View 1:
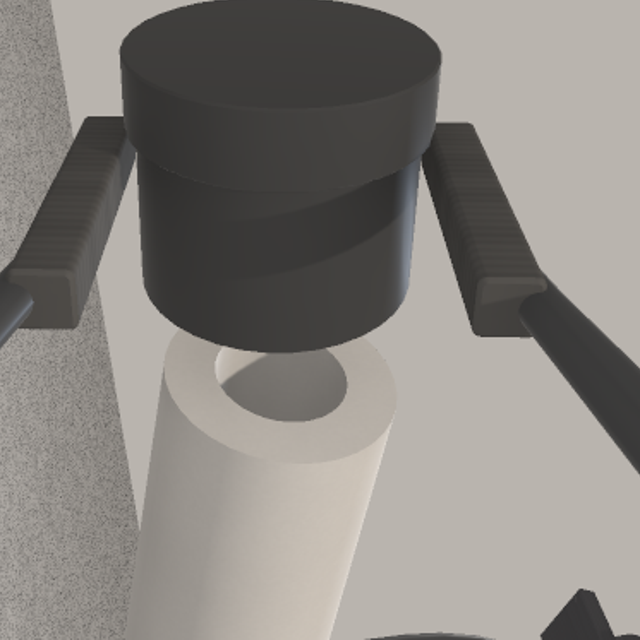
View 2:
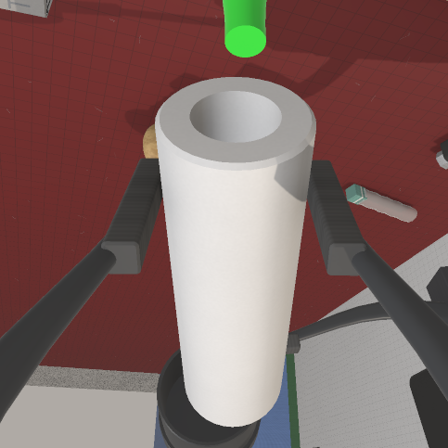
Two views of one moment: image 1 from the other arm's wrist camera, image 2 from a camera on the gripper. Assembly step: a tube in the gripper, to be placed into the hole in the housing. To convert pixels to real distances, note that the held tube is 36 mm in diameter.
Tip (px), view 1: [281, 373]
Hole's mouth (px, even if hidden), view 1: [276, 269]
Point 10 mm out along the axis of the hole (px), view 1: [274, 321]
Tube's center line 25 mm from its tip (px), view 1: [256, 490]
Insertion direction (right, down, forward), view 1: [0.02, -0.90, -0.43]
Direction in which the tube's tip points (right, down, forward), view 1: [0.16, -0.89, -0.43]
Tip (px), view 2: [233, 376]
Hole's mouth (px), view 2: [209, 388]
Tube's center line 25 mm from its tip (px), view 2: [233, 339]
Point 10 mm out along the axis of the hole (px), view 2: [209, 379]
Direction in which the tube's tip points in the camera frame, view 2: [-0.02, 0.77, 0.64]
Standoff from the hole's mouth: 13.1 mm
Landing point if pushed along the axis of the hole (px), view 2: [232, 388]
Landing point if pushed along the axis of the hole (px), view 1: [283, 303]
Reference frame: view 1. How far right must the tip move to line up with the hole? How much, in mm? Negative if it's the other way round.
-1.2
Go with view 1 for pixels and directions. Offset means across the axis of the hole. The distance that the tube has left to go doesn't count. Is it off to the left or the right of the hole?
right
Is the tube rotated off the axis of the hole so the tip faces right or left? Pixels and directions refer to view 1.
Right
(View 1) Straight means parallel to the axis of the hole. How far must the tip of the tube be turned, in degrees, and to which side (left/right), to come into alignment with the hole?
8.4 degrees, left
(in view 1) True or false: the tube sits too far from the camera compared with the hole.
False
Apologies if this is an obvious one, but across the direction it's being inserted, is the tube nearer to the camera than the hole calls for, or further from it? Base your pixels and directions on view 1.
nearer
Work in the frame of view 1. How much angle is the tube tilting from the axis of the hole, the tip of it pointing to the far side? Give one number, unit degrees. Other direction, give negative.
-0.1
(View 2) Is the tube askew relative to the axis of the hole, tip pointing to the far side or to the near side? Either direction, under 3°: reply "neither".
Near side
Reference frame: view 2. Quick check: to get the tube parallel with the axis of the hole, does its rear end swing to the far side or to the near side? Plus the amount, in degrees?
8.3° to the near side
